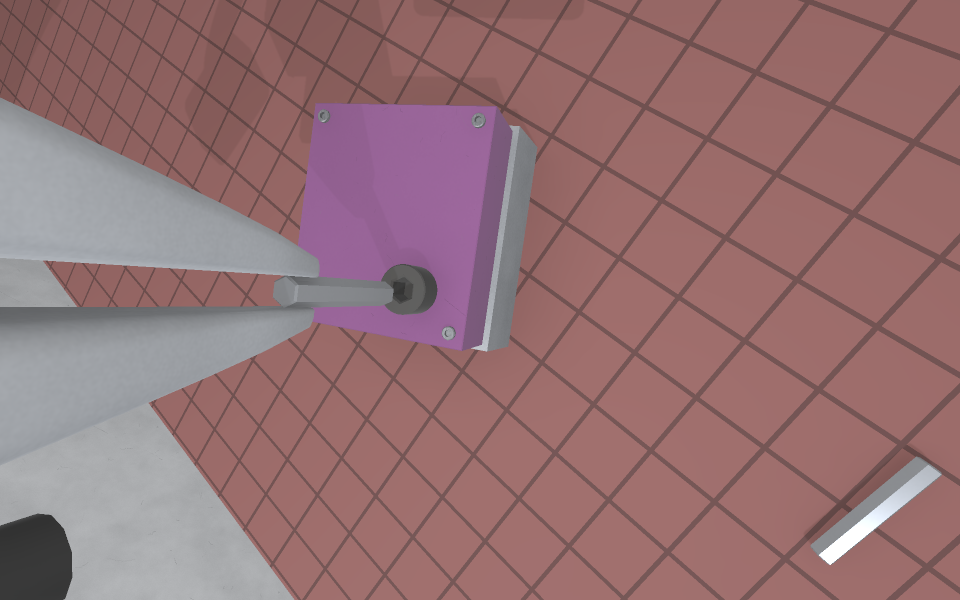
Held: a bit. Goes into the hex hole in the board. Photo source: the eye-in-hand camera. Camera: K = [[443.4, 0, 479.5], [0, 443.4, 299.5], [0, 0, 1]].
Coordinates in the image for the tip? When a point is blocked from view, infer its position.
(384, 293)

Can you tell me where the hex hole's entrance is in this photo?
(401, 289)

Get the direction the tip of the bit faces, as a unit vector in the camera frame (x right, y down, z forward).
[0.31, 0.00, 0.95]

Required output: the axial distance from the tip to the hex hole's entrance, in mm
6.0

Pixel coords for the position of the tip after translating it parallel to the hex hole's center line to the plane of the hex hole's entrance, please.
(393, 294)

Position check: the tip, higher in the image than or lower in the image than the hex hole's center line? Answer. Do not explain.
Lower

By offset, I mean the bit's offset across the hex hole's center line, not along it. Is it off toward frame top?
No

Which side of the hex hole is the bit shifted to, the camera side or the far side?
The far side, 3.1 mm.

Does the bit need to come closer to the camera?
Yes.

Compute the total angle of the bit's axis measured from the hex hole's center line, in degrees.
1
